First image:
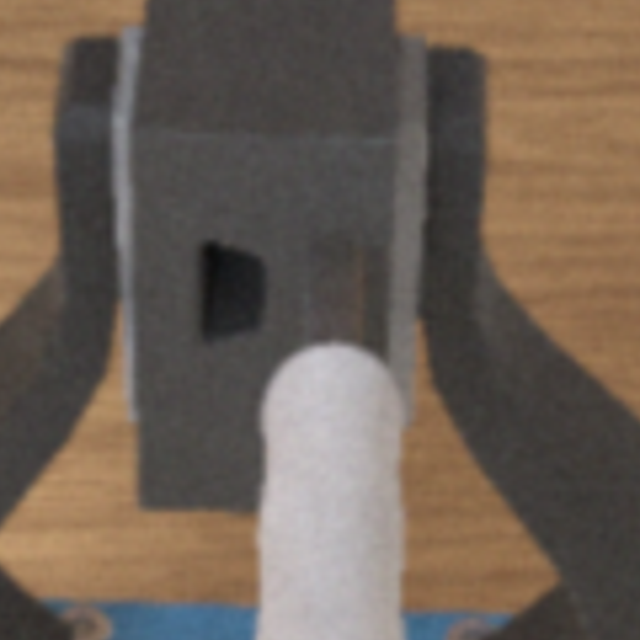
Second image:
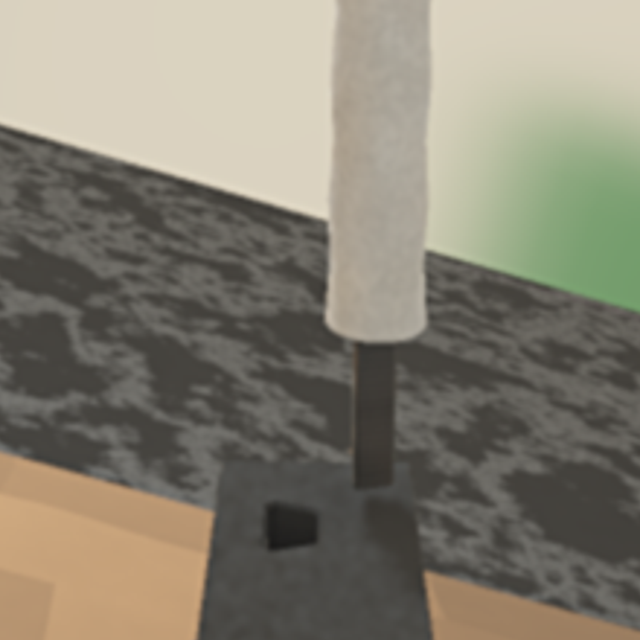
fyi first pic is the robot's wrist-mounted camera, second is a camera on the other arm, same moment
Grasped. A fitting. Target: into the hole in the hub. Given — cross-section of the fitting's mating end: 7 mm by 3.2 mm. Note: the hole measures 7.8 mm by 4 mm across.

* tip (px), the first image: [335, 275]
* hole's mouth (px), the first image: [232, 294]
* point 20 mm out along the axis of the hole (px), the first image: [214, 526]
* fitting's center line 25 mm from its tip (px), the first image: [331, 578]
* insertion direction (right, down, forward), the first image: [0.03, -0.55, 0.83]
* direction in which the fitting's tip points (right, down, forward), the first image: [0.02, -0.55, 0.83]
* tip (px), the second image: [372, 472]
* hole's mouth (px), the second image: [292, 525]
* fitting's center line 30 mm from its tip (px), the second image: [380, 93]
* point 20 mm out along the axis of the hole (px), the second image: [292, 270]
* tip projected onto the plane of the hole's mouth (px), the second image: [372, 504]
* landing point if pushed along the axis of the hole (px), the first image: [336, 247]
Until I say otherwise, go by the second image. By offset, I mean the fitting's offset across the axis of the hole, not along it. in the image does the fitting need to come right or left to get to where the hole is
left
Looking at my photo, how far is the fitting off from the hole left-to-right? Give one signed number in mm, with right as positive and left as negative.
+6 mm
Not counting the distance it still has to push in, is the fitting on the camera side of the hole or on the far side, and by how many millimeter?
On the far side, 4 mm.
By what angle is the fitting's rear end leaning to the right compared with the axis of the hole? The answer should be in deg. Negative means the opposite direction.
+1
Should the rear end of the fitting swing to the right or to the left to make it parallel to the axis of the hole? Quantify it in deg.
left, 1°
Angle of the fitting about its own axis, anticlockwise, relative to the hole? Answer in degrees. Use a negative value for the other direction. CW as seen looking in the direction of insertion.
0
